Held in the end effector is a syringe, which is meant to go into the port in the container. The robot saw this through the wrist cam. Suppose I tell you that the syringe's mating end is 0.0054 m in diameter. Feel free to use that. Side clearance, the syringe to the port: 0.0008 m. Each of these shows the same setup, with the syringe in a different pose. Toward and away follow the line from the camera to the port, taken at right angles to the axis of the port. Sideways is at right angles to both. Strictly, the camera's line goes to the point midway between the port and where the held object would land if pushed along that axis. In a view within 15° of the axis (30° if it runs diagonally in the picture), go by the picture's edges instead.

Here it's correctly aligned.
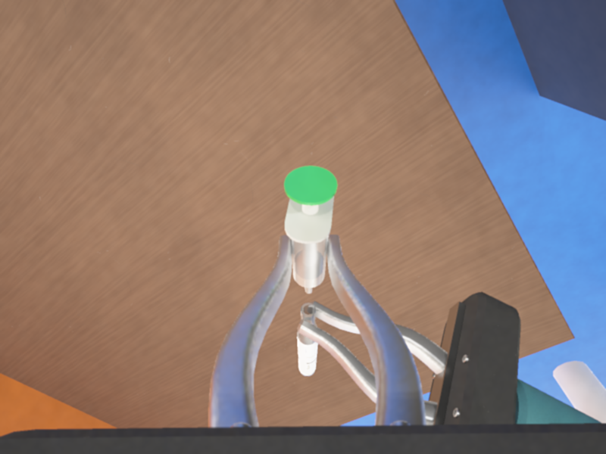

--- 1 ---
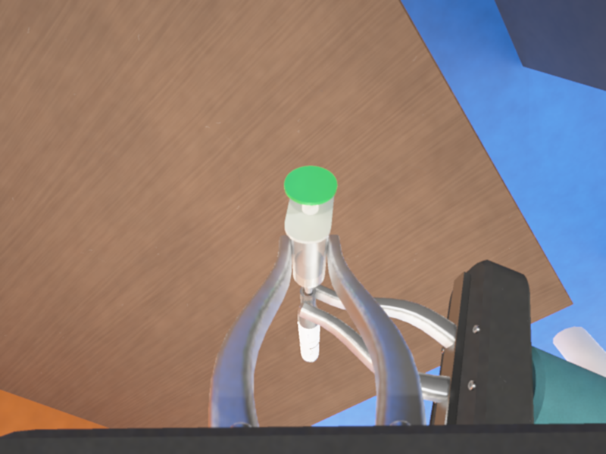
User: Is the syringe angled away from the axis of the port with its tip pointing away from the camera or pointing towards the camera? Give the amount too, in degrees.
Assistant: Towards, 1.6°
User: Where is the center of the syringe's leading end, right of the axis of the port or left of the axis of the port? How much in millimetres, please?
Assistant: 0 mm
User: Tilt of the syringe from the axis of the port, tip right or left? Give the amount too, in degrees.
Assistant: Left, 1.3°

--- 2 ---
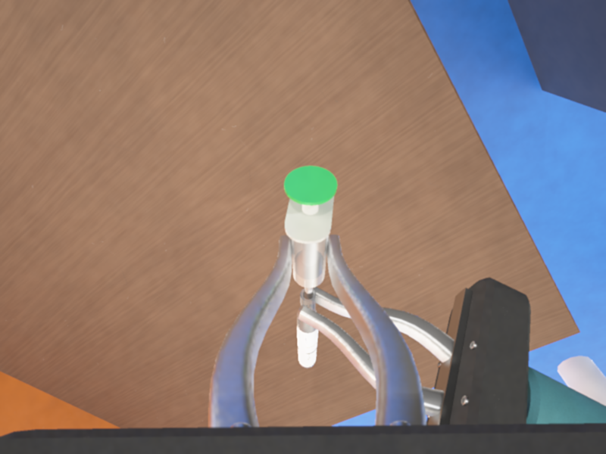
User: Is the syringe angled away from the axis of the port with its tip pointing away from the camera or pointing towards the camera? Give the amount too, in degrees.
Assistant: 0.0°
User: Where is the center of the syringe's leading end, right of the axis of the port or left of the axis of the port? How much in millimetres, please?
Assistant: 0 mm
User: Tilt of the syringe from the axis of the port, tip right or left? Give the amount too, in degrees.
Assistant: 0.0°

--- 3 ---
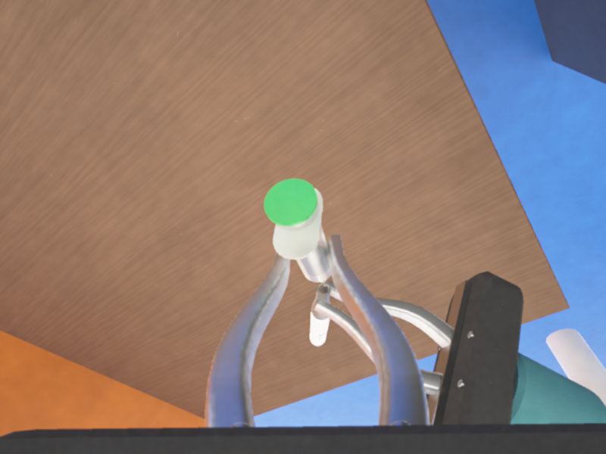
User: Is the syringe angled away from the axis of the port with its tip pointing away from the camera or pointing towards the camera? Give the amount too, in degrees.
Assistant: Away, 5.4°
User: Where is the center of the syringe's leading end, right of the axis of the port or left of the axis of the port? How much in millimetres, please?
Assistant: Left, 1 mm
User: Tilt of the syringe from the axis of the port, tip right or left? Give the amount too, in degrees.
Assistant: Right, 10.3°

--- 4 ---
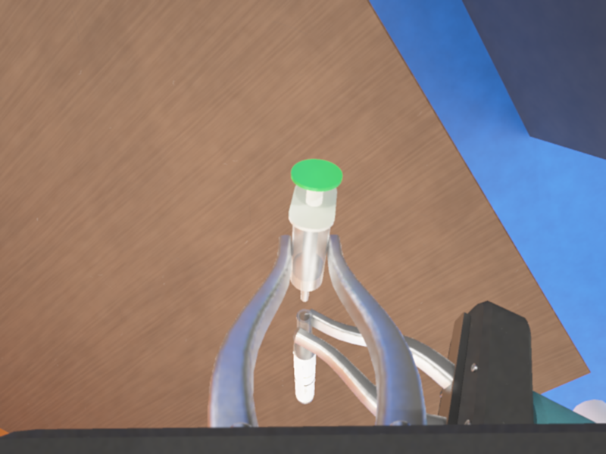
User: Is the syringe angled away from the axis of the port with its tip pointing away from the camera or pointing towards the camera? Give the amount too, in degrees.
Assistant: Away, 0.2°
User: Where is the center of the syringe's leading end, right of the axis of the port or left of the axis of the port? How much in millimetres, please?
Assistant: 0 mm
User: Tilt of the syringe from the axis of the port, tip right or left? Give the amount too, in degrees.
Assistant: Left, 3.4°

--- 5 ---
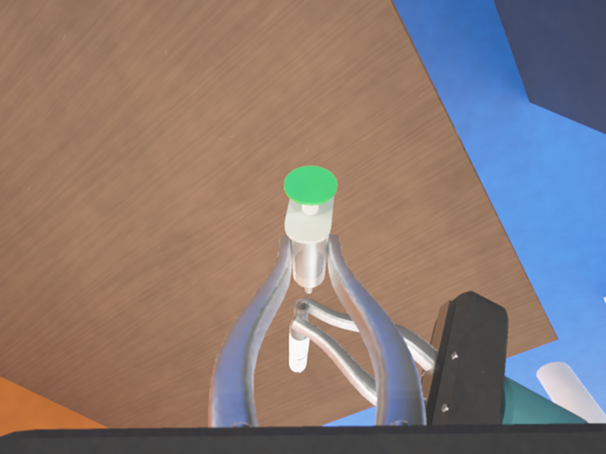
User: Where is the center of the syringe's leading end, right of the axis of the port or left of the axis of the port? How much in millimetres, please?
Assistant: Right, 4 mm
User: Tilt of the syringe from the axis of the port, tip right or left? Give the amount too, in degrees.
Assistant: Right, 2.1°

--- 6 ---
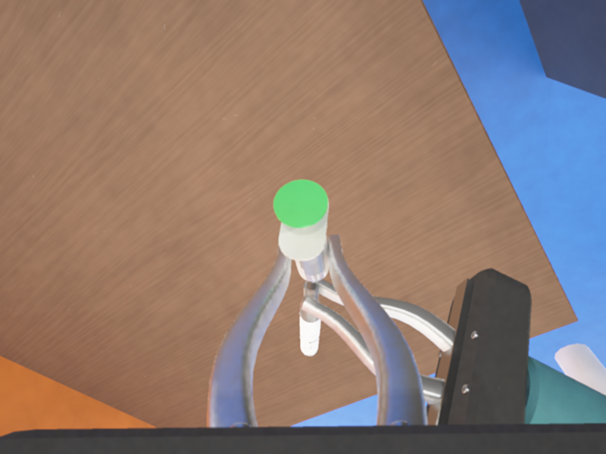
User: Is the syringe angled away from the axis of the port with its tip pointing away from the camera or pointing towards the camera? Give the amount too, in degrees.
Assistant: Away, 9.2°
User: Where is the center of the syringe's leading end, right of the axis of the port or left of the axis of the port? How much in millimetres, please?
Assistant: Right, 2 mm
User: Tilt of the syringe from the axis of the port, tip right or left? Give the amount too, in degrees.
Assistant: Right, 4.9°

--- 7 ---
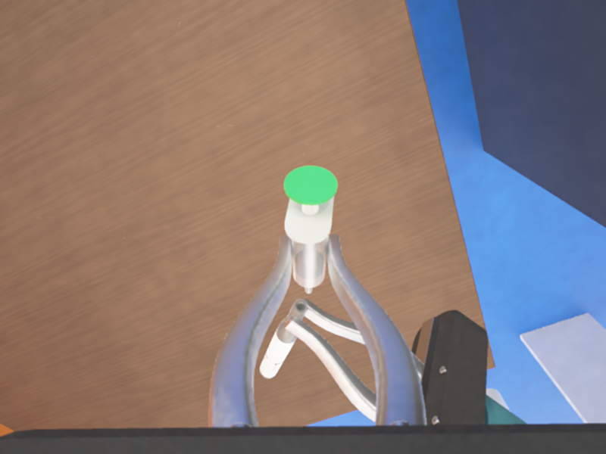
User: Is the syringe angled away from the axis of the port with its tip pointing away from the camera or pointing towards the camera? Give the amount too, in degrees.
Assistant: Away, 7.8°
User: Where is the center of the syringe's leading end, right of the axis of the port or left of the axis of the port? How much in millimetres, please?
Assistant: 0 mm
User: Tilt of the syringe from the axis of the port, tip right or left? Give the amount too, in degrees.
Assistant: Right, 12.0°
